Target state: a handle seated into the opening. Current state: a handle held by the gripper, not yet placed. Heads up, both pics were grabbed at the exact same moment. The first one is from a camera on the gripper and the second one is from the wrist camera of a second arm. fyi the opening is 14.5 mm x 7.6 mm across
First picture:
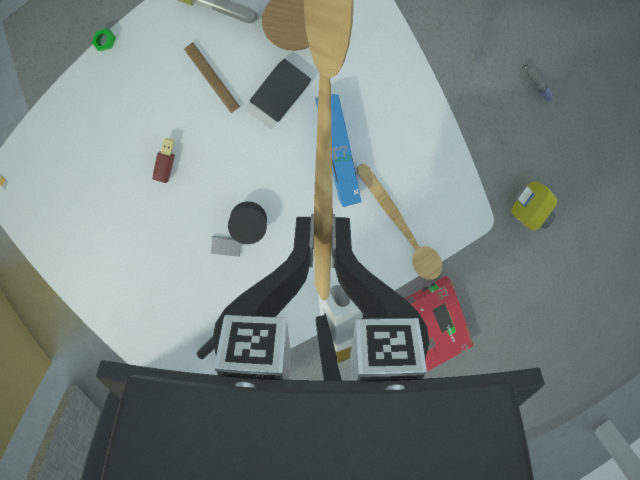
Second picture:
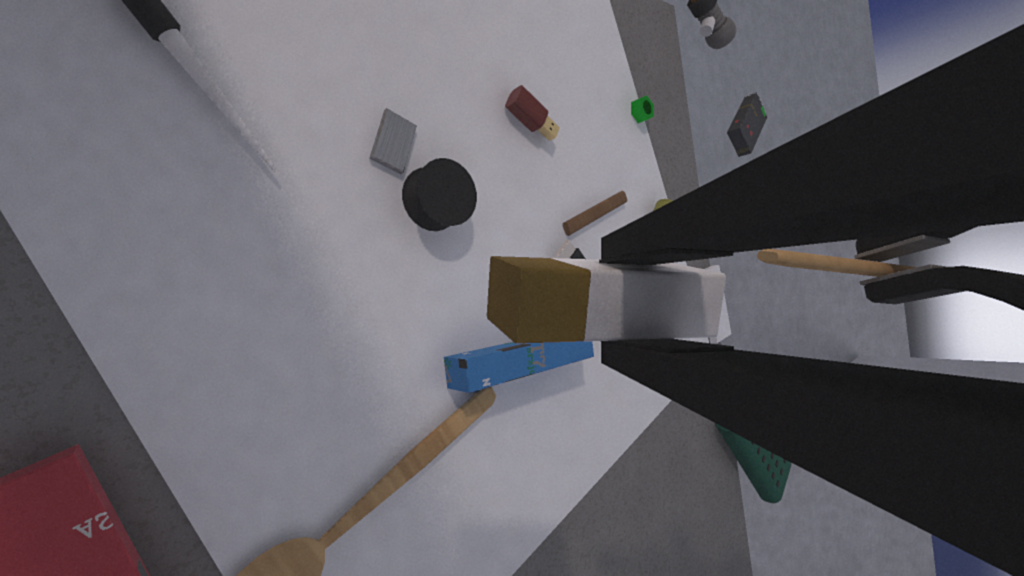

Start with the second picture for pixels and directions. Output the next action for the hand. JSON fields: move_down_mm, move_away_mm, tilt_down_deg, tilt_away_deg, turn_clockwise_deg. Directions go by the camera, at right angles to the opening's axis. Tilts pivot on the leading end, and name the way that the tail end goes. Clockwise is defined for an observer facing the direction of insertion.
{"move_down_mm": 11.0, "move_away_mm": 8.5, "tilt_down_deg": -3, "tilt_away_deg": 1, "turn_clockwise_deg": 0}

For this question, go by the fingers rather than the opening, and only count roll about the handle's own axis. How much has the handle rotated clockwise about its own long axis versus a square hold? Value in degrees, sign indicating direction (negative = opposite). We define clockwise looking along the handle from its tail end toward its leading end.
-24

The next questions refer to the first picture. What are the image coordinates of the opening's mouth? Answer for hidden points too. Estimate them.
[339, 295]

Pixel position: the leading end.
[321, 295]

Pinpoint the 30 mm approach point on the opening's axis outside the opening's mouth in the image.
[339, 255]

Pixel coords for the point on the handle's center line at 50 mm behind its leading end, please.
[323, 209]

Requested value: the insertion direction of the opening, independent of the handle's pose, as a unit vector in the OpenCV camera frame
[0.05, 0.71, 0.70]

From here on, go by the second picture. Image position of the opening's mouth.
[690, 297]

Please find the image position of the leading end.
[767, 256]

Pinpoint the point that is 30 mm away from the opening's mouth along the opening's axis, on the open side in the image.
[777, 297]

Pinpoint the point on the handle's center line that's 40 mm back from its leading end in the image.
[876, 269]

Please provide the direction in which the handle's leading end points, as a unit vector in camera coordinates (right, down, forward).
[-0.94, -0.07, -0.32]

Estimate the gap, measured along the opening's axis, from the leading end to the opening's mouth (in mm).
16.0 mm

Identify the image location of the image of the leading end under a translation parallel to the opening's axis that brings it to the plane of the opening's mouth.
[716, 253]

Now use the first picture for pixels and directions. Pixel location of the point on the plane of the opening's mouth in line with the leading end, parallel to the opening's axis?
[323, 314]

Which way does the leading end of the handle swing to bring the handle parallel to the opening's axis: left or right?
right

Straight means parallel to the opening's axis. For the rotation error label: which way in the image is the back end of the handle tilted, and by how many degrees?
Right, 3°

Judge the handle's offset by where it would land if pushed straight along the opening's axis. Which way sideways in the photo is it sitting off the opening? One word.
left
